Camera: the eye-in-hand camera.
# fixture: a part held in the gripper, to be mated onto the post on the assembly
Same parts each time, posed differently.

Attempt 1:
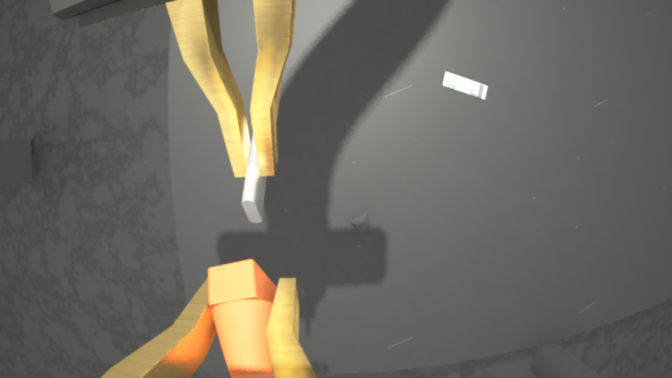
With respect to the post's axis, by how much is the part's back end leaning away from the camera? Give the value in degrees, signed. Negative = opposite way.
-5
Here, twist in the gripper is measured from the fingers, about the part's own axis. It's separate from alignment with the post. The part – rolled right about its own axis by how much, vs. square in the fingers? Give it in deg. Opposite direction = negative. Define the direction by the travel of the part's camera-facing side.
-7
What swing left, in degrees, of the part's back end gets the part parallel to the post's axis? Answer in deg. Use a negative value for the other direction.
8
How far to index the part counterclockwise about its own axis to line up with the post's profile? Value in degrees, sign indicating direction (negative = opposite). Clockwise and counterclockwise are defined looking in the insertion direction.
-6
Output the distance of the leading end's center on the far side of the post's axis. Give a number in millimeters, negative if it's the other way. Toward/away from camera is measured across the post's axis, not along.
-0.1
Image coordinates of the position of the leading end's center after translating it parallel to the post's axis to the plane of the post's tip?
(251, 212)

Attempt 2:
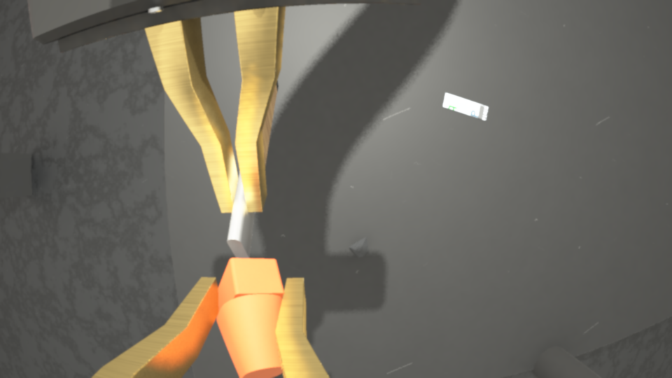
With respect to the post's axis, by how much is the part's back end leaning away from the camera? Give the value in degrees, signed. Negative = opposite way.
-7
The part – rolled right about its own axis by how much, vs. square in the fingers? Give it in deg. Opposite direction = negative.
29
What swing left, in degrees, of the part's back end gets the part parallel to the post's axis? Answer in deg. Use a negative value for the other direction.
14
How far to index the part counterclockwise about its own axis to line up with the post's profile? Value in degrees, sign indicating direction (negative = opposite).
30
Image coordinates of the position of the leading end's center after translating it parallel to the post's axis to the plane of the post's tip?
(246, 251)

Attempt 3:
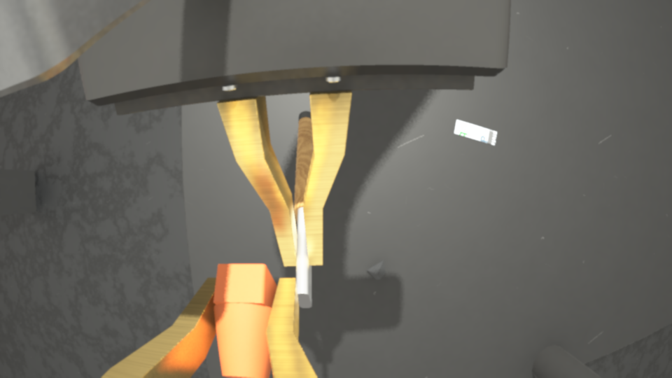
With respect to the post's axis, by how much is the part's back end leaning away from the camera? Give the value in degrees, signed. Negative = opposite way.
5
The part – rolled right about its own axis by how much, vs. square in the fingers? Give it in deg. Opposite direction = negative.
0
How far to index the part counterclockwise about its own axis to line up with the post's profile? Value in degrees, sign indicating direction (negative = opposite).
0
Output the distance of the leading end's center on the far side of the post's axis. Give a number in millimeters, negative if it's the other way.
-23.5
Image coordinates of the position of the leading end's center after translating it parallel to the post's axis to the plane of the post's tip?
(251, 275)

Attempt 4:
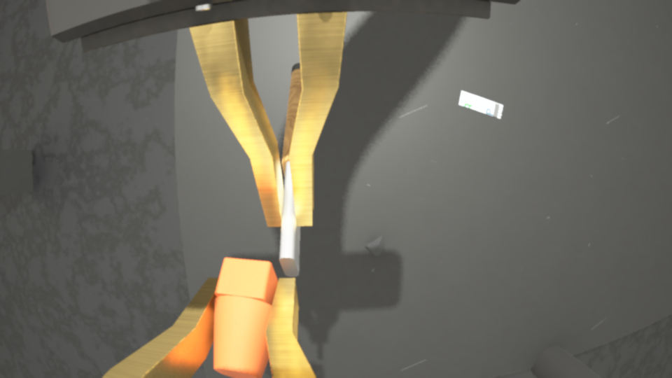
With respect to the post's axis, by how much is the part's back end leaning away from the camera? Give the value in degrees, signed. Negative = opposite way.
-3
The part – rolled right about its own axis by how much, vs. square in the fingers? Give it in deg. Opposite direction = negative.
0
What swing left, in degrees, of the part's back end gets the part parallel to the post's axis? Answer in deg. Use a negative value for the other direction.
-7
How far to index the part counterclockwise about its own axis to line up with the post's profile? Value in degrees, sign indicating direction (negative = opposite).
0
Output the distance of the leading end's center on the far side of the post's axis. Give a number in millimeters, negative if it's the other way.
2.4
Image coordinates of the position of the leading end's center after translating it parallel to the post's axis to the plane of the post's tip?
(257, 267)

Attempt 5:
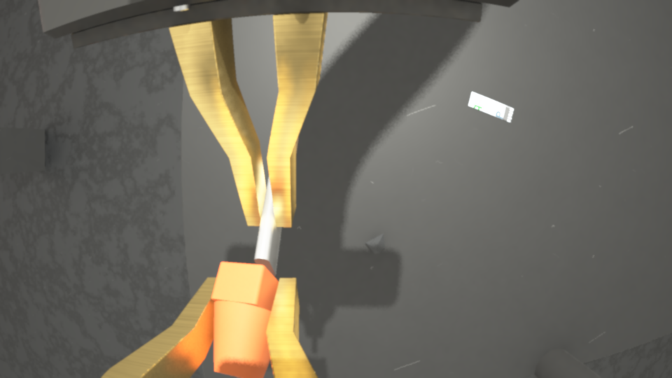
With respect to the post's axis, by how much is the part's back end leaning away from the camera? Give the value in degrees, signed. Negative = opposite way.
1
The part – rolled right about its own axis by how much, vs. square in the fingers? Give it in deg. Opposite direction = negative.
-9
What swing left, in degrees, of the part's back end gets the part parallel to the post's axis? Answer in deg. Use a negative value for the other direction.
-4
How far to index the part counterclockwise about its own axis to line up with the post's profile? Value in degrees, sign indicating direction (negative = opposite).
-9
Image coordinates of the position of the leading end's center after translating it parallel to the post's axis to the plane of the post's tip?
(259, 267)

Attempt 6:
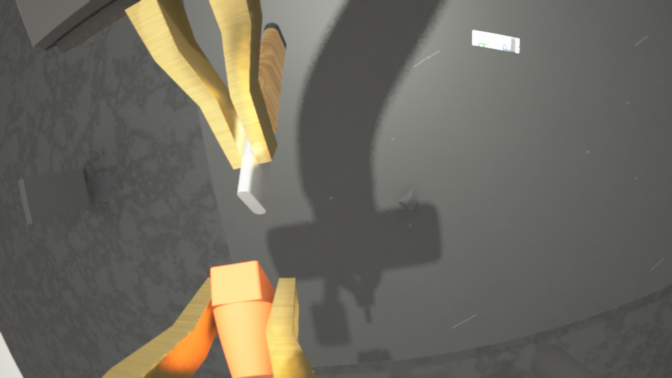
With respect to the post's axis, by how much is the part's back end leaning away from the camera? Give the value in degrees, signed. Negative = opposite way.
-5
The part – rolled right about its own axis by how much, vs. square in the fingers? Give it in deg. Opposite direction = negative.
0
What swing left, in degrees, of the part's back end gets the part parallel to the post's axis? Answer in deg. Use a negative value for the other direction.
8
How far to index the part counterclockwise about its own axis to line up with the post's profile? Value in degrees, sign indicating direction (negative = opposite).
13
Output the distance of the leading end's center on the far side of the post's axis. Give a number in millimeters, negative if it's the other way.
7.7
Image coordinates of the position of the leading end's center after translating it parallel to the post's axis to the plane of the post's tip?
(250, 212)

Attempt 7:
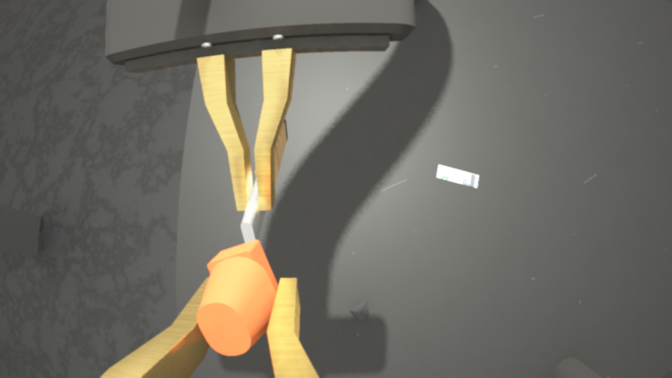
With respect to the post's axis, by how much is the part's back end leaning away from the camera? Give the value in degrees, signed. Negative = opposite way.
-25
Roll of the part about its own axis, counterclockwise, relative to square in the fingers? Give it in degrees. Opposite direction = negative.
17
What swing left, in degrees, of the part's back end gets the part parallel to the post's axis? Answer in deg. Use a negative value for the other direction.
-10
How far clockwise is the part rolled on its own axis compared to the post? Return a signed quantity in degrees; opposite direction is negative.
-18
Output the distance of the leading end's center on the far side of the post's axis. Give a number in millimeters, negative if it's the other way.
-9.0
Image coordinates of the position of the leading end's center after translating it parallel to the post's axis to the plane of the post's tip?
(265, 226)
